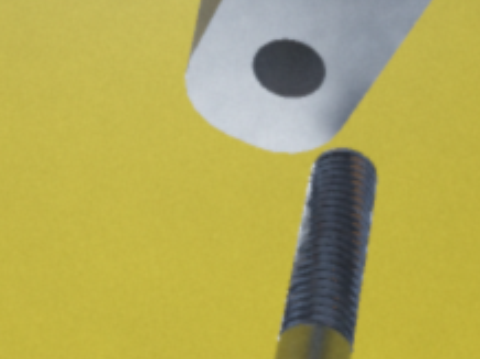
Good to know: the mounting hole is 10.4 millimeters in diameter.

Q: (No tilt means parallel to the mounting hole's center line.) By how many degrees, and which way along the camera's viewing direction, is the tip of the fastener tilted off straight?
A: 3° away from the camera

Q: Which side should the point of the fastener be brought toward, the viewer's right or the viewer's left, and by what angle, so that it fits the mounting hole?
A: The viewer's left, 4°

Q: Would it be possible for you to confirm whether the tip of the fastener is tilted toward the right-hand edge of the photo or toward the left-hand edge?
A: It is tilted toward the right-hand edge.

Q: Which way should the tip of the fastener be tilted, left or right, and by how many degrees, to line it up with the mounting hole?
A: Left, 4 degrees

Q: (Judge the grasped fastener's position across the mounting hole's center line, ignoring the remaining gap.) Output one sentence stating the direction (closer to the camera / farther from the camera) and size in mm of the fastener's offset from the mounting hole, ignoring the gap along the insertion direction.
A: The fastener is 12.1 mm farther from the camera.

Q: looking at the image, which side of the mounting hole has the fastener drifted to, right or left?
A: right
